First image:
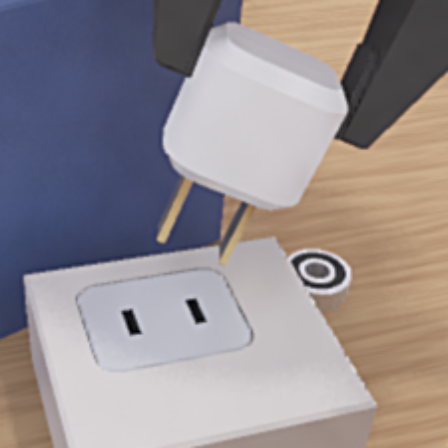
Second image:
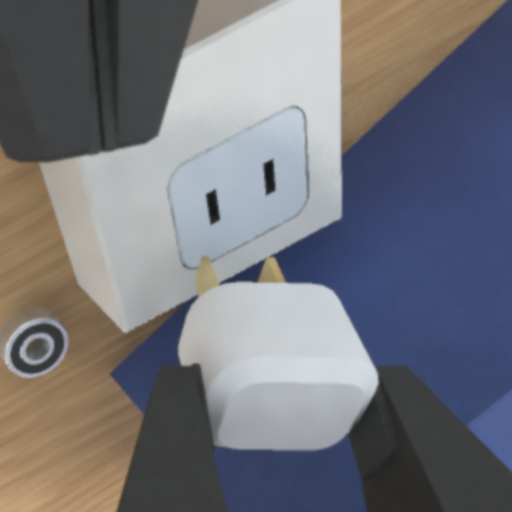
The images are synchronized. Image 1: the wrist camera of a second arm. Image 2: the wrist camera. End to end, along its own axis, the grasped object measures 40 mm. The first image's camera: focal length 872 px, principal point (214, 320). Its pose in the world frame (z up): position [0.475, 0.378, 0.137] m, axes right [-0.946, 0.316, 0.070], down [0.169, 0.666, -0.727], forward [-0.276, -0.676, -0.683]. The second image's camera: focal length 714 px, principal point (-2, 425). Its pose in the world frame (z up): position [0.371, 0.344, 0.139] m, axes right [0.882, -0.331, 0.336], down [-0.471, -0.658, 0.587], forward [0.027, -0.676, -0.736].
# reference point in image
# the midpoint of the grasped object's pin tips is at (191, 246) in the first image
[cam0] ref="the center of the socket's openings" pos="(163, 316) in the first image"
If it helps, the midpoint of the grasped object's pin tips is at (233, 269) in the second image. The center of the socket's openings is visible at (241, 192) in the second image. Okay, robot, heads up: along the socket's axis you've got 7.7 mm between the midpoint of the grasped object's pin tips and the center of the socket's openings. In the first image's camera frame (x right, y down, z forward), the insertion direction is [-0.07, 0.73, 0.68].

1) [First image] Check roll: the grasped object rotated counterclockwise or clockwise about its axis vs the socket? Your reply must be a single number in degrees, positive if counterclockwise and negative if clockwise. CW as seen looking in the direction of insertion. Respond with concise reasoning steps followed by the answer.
Across its tip, its midline runs from (157, 233) to (225, 259)
Matched to the socket, that would run from (158, 240) to (222, 251)
So it's rolled about 20° clockwise
Final answer: -20

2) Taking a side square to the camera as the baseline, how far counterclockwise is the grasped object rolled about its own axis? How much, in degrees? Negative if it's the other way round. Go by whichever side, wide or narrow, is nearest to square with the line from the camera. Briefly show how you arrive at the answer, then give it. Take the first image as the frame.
Across its tip, its midline runs from (157, 233) to (225, 259)
Square to the camera, that would run from (158, 230) to (224, 262)
So it's rolled about 11° counterclockwise
Final answer: 11

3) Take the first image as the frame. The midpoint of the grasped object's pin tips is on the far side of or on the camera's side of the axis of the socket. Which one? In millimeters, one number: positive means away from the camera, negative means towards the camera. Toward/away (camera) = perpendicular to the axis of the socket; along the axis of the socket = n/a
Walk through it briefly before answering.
The first image: tip at (191, 246), socket at (163, 316)
The second image: tip at (233, 269), socket at (241, 192)
Let g be the gap along the axis, d the offset away from the first image's camera, and s the offset to the right in the first image
s ≈ 4.5 mm
In the first image it looks 13.8 mm out along the axis: 0.73 g + 0.68 d - 0.01 s = 13.8
In the second image it looks 12.6 mm across the axis (down is positive): 0.85 d + 0.52 s = 12.6
Solving: g = 7.7 mm, d = 12.1 mm
Final answer: 12.1

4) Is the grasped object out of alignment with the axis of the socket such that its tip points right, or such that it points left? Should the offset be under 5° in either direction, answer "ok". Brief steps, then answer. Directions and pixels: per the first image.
Tip at (191, 246)
30 mm back along its center line: (257, 109)
If it were straight, that would be at (200, 107)
The difference has a component of 58.5 px right
At about 5.79 px/mm, that's 58.5 / 5.79 = 10.1 mm
Its back end leans asin(10.1 / 30) = 20° that way, so its tip points left
Final answer: Left

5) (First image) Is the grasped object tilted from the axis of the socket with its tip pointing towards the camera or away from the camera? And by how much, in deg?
Towards, 9°

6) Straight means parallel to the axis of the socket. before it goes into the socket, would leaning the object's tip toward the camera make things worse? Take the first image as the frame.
yes

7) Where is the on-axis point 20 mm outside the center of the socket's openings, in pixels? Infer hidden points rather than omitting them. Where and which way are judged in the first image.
(167, 232)

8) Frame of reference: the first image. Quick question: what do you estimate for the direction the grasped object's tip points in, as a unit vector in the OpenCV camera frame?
[-0.40, 0.76, 0.52]

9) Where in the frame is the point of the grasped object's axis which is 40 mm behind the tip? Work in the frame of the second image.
(288, 416)

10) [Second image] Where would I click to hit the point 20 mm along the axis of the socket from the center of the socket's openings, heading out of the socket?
(308, 231)

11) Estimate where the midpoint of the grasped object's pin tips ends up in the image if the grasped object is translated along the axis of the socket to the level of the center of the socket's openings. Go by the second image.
(211, 253)

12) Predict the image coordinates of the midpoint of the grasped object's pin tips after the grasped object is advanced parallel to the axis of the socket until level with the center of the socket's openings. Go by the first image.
(189, 276)

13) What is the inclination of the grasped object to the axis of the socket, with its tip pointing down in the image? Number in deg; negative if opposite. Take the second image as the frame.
-18
